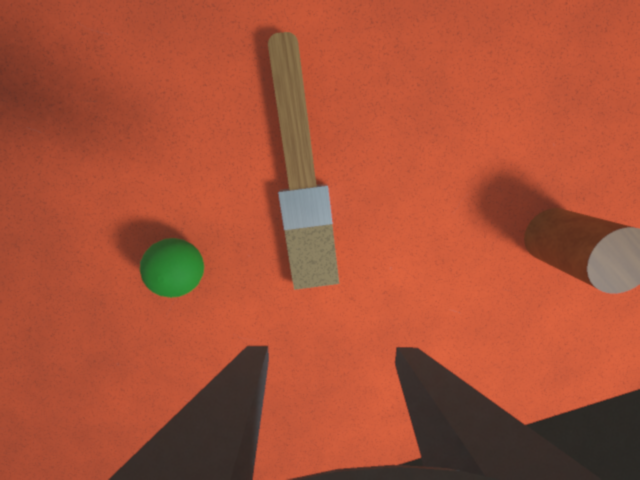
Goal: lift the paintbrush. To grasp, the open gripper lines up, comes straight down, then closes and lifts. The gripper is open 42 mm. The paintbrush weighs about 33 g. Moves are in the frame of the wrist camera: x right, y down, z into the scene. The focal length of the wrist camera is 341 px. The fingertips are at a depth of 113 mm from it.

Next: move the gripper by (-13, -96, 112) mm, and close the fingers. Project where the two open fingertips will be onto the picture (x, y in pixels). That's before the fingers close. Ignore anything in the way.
(274, 150) and (337, 153)

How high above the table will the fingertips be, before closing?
7 mm

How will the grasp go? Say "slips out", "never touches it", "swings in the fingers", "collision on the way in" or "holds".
holds

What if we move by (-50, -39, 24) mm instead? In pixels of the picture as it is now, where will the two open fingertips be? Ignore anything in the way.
(152, 236) and (258, 239)

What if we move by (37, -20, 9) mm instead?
(378, 289) and (494, 292)

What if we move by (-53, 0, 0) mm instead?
(108, 353) and (237, 354)

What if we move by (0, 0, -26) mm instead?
(253, 387) and (417, 388)
